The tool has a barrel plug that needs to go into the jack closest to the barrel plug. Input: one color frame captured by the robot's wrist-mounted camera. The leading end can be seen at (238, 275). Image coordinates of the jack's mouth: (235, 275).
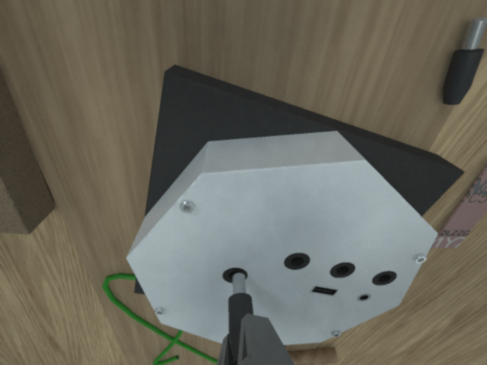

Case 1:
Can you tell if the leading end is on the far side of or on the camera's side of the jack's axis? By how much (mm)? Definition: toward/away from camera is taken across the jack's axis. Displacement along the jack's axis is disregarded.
Camera's side, 2.0 mm

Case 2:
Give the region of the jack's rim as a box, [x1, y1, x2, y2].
[228, 271, 241, 279]

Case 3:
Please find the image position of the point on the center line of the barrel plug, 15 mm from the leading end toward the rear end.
(240, 309)

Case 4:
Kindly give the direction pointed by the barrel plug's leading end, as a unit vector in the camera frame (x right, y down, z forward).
[-0.07, -0.55, 0.83]

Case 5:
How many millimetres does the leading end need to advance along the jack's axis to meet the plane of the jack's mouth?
1.4 mm

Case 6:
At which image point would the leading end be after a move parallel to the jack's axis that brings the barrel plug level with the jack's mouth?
(238, 272)
